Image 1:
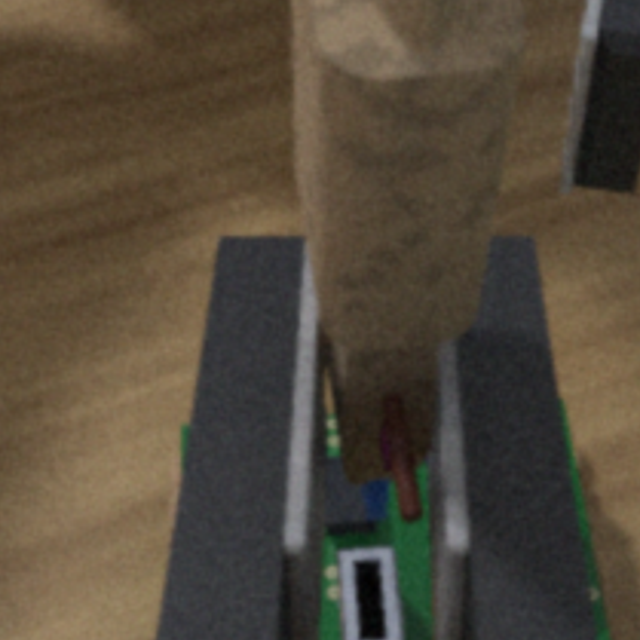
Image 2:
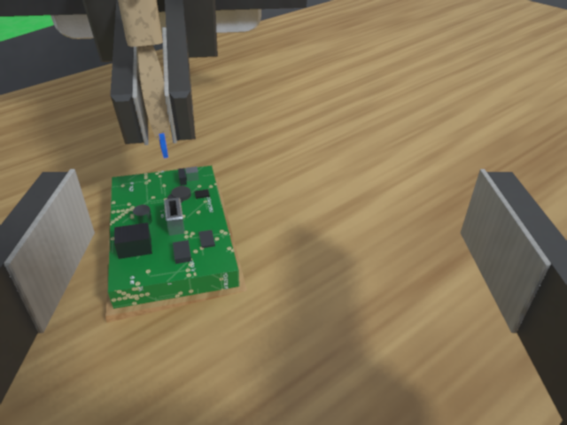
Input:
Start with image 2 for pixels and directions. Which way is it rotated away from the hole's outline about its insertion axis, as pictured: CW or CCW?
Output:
CCW
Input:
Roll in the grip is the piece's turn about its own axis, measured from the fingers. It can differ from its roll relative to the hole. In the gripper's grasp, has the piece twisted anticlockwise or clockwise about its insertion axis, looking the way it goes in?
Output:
Anticlockwise
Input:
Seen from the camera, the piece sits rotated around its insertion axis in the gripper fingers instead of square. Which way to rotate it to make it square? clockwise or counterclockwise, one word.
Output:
clockwise
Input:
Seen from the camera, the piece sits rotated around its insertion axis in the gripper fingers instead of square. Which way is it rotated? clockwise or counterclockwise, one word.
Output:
counterclockwise
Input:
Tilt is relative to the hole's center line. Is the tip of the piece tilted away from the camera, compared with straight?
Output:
No
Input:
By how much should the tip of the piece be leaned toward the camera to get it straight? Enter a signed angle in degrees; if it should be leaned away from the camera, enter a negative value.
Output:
-9.7°
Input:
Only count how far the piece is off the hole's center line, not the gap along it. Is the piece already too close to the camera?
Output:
No
